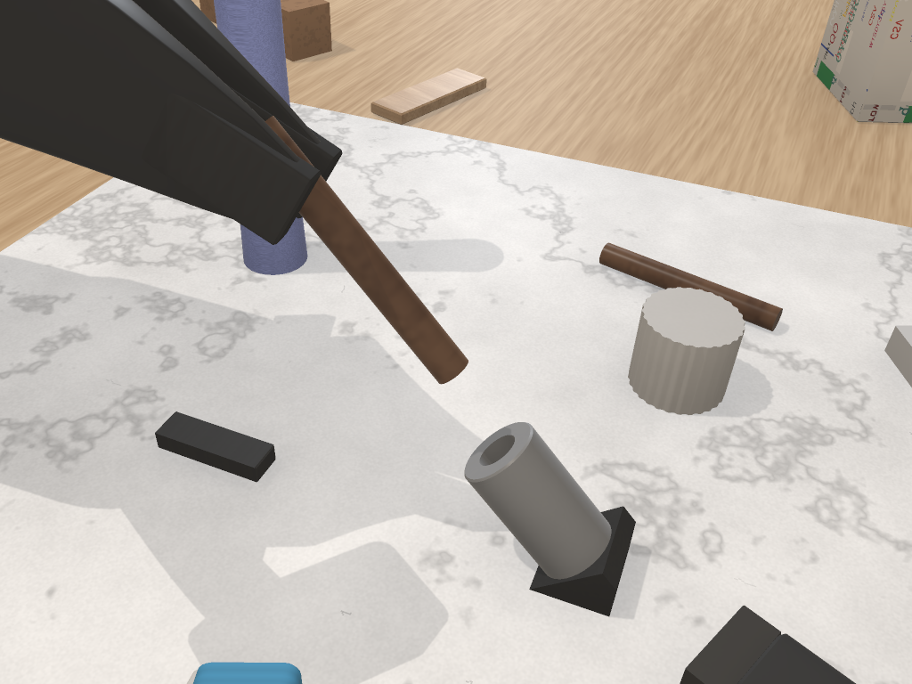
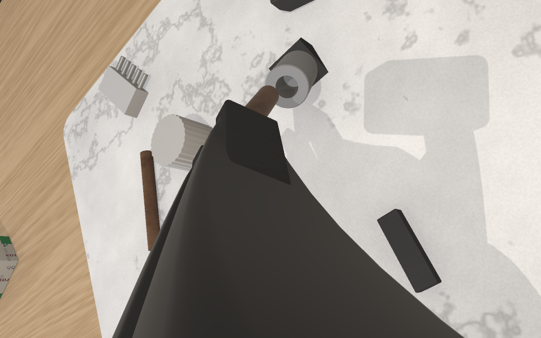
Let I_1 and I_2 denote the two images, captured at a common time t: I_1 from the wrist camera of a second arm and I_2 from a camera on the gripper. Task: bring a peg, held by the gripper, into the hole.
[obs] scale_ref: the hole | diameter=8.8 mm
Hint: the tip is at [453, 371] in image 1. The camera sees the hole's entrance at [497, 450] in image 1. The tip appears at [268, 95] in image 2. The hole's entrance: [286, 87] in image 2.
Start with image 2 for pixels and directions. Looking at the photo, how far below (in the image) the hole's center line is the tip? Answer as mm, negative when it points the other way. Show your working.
Tip at [268, 95], hole at [286, 87]
Gap along the axis ≈ 19.3 mm
Pushed straight in, it lands at [279, 81]
Its miss has a component of 4.6 px up in the image
Scale that way ≈ 2.6 px/mm
Offset = 4.6 / 2.6 = 1.8 mm
Answer: -1.8
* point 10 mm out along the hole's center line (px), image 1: [467, 414]
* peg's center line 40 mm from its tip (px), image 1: [320, 207]
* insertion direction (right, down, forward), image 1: [0.60, 0.75, 0.29]
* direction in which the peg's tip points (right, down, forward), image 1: [0.60, 0.75, 0.29]
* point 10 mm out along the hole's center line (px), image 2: [282, 94]
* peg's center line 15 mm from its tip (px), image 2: [258, 109]
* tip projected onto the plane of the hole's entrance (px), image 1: [511, 442]
